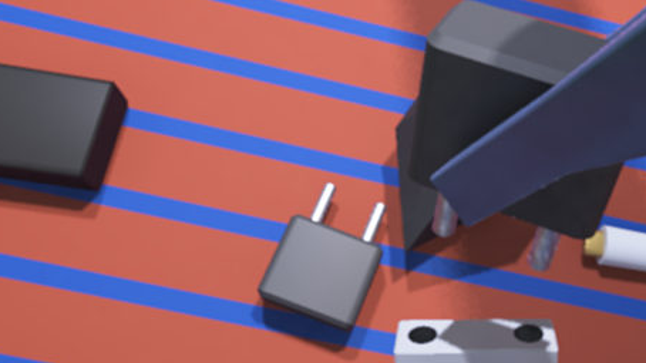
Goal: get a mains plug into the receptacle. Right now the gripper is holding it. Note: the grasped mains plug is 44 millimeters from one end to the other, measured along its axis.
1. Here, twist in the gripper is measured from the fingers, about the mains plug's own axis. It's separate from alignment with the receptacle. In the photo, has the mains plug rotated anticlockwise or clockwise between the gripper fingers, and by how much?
It has rotated 14° anticlockwise between the fingers.
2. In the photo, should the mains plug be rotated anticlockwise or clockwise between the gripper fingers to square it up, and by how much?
It should be rotated 14° clockwise between the fingers.
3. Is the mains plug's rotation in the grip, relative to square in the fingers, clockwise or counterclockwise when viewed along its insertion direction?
Counterclockwise
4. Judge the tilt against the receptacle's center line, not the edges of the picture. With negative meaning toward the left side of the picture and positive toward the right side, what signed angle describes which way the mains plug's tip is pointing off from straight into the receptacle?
-11°
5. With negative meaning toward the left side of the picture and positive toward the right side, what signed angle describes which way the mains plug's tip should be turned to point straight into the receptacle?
+11°
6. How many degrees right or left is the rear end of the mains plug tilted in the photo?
11° right.
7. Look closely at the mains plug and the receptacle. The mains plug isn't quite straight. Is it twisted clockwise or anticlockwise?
clockwise
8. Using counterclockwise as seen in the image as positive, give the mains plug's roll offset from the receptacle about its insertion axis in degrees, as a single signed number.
-17
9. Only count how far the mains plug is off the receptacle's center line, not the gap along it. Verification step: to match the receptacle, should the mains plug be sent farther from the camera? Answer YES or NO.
NO
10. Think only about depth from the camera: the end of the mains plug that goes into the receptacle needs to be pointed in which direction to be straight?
Toward the camera
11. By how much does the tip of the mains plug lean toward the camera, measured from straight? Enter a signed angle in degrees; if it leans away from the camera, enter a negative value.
-17°
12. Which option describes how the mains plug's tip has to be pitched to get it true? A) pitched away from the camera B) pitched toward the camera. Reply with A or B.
B
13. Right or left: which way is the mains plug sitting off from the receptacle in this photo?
right
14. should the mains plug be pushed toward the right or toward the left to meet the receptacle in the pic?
toward the left
